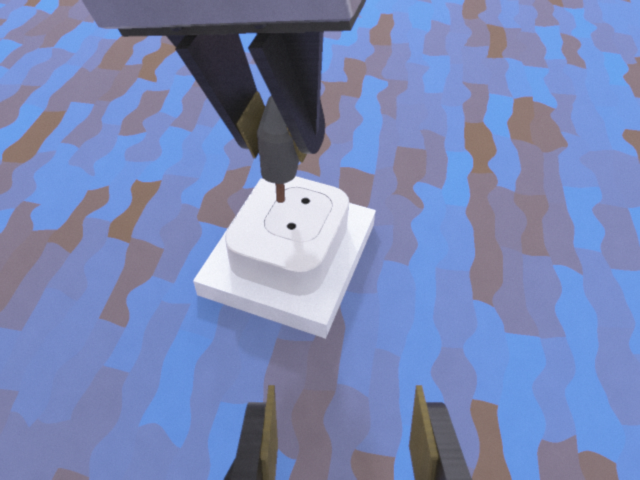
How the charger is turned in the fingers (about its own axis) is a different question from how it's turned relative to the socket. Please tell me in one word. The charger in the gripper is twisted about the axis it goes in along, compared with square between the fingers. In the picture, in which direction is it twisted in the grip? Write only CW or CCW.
CCW
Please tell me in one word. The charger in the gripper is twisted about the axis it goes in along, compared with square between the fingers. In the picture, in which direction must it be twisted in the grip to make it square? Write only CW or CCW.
CW
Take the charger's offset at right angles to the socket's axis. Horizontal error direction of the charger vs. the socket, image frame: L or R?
L
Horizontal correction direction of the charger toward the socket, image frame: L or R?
R
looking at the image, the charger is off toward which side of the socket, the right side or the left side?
the left side
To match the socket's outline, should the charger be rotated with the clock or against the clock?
with
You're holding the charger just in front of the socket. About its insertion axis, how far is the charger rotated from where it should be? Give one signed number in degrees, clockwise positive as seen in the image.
-13.6°
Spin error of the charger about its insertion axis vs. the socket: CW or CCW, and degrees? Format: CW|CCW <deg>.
CCW 13.6
